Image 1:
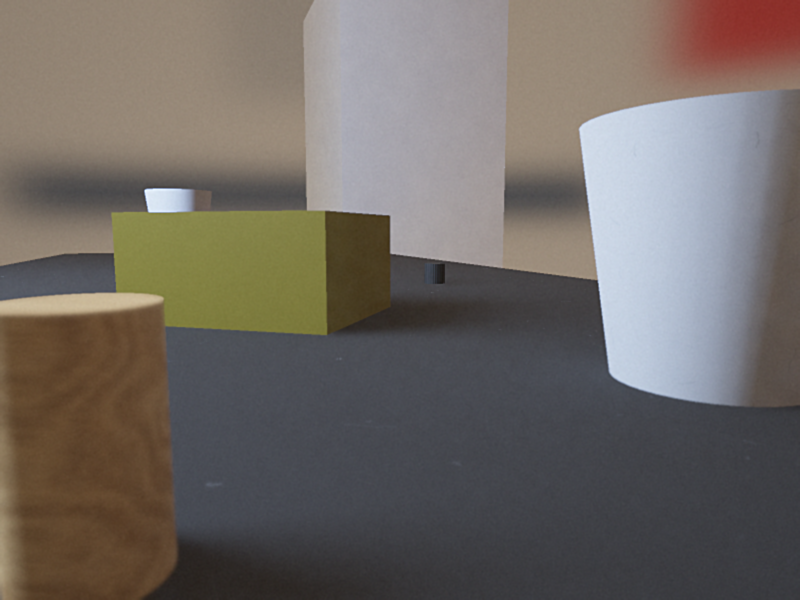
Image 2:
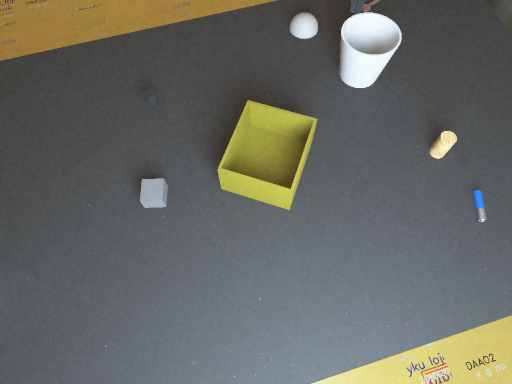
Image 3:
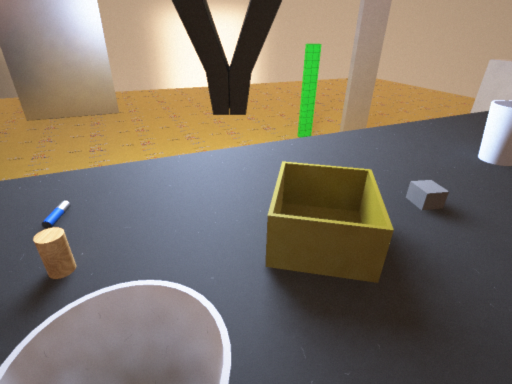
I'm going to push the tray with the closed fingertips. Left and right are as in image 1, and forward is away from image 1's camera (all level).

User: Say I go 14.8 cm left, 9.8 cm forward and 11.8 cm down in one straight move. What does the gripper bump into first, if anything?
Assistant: Nothing
